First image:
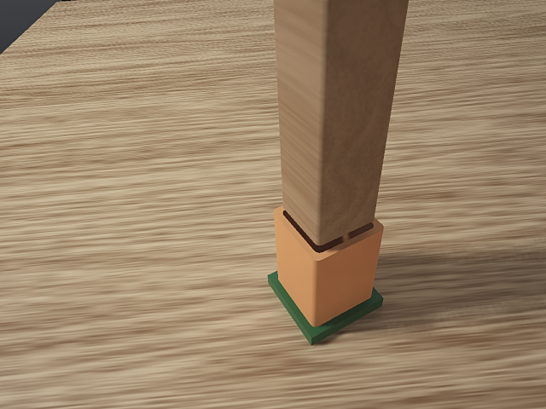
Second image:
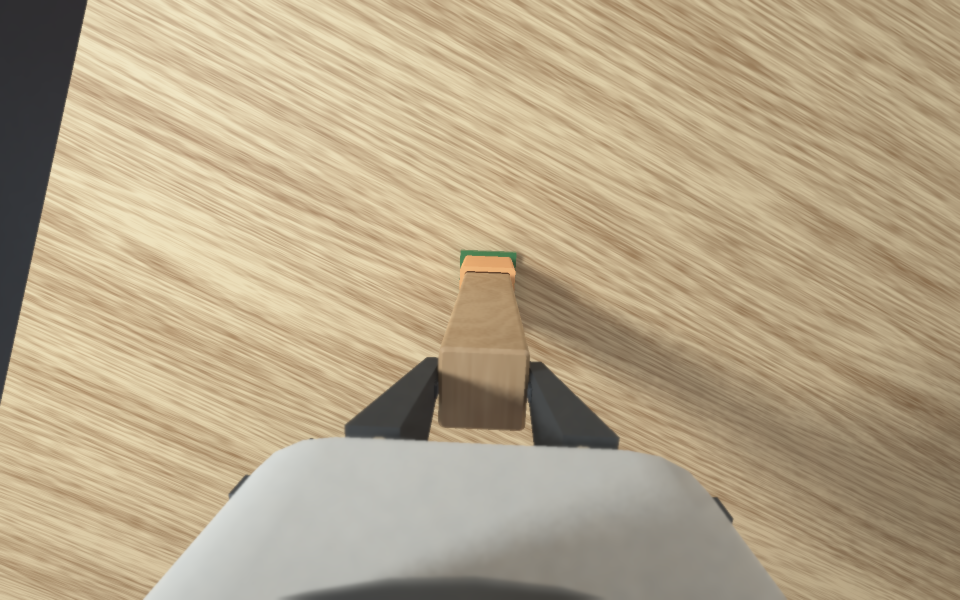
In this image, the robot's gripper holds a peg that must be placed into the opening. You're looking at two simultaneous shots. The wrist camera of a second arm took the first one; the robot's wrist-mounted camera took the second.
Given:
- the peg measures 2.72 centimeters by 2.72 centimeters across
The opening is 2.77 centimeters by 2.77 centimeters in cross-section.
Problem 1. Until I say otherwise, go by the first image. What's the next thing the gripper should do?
It's lined up and straight, so push it straight in.

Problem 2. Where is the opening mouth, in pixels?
(327, 218)

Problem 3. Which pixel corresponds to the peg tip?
(327, 214)

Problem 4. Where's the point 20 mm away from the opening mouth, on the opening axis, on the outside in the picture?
(329, 180)

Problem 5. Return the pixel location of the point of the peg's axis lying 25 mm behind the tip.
(329, 164)

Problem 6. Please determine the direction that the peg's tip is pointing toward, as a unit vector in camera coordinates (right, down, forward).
[0.05, 0.74, 0.67]

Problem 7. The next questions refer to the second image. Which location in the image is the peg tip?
(486, 295)

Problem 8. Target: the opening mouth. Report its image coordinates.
(486, 294)

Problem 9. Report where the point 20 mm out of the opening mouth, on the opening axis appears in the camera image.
(486, 302)

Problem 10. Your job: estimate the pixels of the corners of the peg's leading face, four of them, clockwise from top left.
(466, 274), (508, 275), (506, 315), (465, 313)

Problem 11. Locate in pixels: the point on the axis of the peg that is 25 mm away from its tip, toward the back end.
(486, 305)

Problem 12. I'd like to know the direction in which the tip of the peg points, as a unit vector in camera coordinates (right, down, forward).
[0.03, -0.25, 0.97]

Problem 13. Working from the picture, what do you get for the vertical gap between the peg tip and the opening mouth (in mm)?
3 mm

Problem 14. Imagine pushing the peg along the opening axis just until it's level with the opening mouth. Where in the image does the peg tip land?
(486, 294)

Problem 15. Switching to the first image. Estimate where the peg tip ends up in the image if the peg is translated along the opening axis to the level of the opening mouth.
(326, 218)

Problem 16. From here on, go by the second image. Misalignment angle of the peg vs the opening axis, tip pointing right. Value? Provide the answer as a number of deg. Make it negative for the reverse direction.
0
